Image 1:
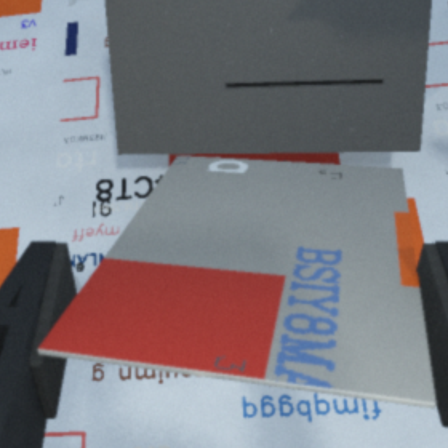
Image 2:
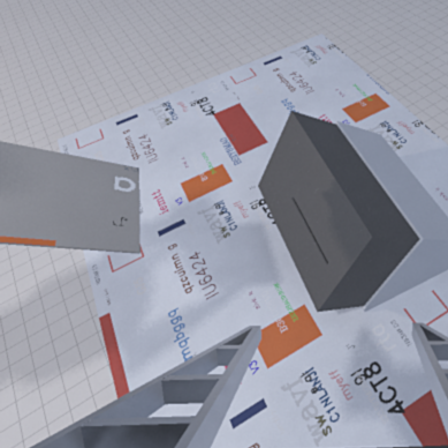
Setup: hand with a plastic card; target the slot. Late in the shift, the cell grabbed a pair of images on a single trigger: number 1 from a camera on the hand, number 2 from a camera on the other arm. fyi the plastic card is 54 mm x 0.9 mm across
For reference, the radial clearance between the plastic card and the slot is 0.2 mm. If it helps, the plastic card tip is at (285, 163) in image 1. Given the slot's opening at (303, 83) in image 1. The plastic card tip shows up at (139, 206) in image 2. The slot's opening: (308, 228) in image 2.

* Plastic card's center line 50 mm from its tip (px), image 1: (257, 256)
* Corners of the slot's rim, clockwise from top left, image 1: (229, 84), (379, 80), (379, 83), (229, 87)
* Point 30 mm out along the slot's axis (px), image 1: (307, 105)
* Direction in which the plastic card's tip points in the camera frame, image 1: [0.26, -0.37, 0.89]
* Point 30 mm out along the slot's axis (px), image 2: (261, 225)
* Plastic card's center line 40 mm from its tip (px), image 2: (15, 189)
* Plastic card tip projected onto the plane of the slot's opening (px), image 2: (303, 219)
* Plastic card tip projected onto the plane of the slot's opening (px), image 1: (280, 84)

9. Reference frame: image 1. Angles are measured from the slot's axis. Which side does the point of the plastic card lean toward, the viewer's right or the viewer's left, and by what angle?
The viewer's right, 7°

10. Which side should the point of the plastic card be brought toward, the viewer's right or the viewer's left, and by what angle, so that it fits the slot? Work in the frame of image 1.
The viewer's left, 7°

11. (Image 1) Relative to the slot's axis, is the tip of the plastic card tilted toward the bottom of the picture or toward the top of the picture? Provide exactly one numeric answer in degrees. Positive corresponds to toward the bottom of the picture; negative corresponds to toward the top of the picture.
-1

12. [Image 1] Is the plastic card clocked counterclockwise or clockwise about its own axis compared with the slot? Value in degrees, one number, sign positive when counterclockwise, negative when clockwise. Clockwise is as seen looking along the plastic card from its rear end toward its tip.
-2

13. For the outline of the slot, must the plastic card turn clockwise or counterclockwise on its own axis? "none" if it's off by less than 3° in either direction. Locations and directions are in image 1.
none
